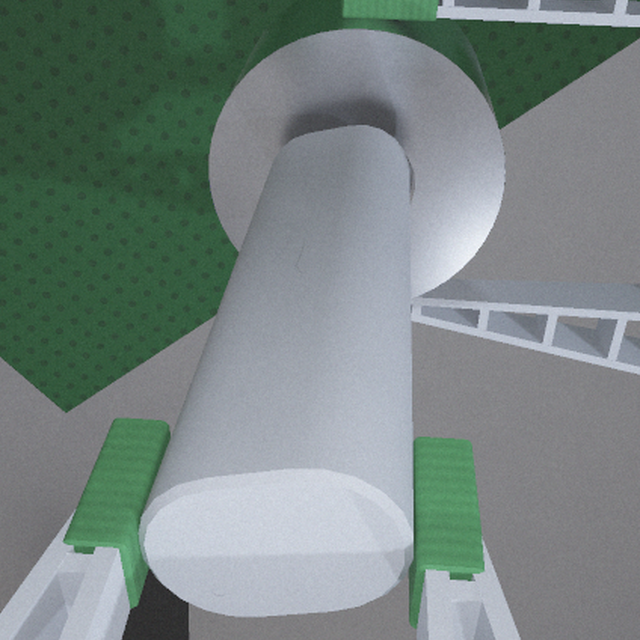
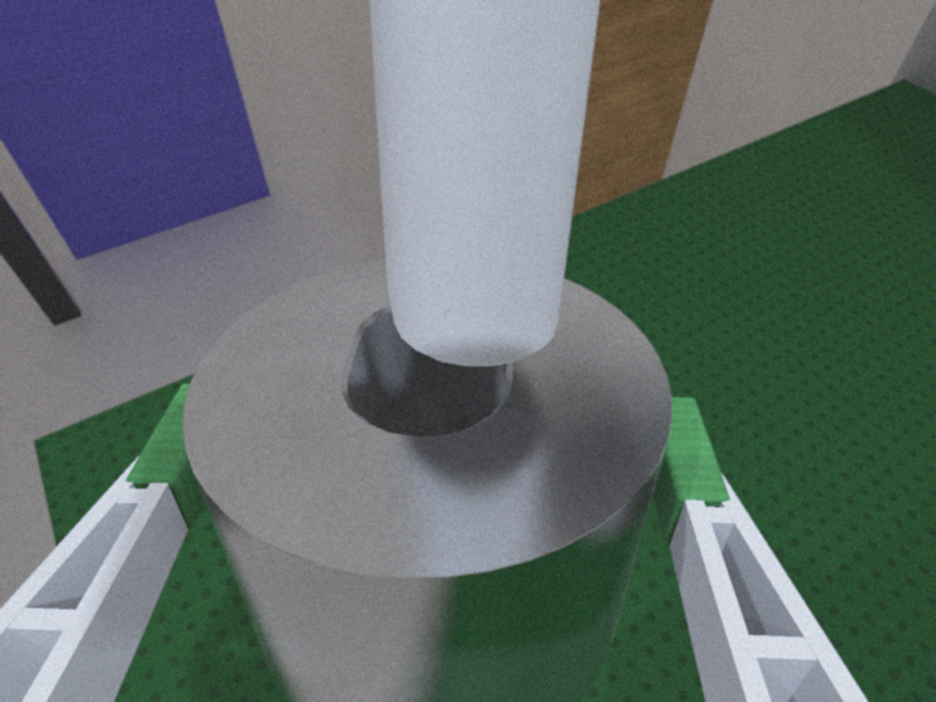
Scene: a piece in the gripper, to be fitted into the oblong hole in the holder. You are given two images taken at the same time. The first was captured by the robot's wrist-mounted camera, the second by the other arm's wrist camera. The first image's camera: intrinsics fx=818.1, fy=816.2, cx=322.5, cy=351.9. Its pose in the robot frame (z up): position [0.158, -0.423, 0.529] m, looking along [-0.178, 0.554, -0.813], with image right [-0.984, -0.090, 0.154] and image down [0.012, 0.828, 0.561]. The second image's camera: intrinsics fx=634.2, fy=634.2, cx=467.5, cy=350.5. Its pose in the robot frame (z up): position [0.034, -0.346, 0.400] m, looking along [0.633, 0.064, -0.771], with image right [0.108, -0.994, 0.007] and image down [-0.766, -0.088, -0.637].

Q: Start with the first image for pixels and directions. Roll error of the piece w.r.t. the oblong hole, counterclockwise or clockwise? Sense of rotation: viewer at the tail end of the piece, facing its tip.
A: Counterclockwise
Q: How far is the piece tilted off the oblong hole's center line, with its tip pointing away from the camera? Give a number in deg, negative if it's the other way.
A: +1
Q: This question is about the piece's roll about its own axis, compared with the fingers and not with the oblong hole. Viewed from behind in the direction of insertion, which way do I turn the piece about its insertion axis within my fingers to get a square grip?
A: Clockwise
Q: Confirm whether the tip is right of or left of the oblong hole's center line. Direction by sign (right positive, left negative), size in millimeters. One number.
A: -1.2
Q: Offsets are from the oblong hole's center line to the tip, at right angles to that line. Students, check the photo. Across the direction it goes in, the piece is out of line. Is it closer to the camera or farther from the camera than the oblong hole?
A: Closer
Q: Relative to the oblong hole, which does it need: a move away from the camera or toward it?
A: away
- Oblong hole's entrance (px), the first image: (343, 184)
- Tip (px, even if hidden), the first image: (339, 176)
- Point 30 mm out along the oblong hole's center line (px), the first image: (337, 230)
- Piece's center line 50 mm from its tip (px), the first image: (325, 259)
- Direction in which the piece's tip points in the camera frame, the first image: [0.08, -0.56, 0.83]
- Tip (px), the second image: (469, 303)
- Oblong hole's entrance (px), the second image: (429, 357)
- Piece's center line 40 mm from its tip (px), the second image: (475, 64)
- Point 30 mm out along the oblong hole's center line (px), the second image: (423, 210)
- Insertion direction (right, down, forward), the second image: [0.00, 0.79, 0.61]
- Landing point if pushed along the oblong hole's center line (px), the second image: (468, 356)
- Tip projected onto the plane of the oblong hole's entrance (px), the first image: (341, 160)
